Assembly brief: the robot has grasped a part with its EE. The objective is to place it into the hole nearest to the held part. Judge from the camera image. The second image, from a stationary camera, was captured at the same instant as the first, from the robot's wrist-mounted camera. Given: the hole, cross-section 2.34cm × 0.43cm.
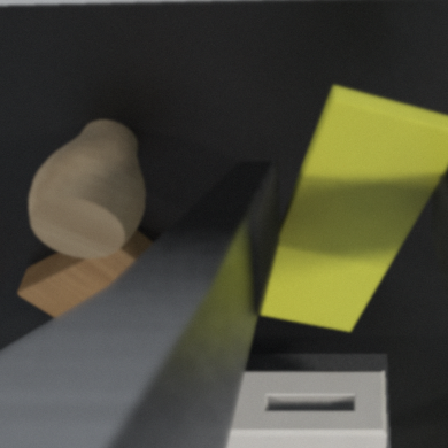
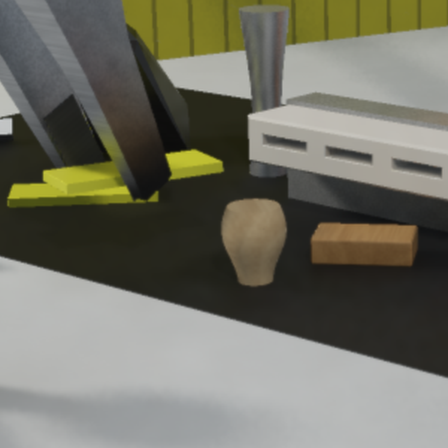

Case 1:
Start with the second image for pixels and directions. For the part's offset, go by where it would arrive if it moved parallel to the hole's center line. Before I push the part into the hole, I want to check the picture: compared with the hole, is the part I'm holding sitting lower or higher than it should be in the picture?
higher

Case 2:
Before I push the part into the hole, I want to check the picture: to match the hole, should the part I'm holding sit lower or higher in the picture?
lower

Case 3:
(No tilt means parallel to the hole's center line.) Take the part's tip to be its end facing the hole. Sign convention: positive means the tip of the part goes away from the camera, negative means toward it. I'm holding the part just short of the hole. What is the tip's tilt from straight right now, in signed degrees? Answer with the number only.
-17

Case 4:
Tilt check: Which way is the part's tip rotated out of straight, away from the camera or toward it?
The tip is rotated 17° toward the camera.

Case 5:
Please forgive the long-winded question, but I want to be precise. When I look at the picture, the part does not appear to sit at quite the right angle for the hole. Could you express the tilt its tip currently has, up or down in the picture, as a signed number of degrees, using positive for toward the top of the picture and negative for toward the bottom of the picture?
-6°
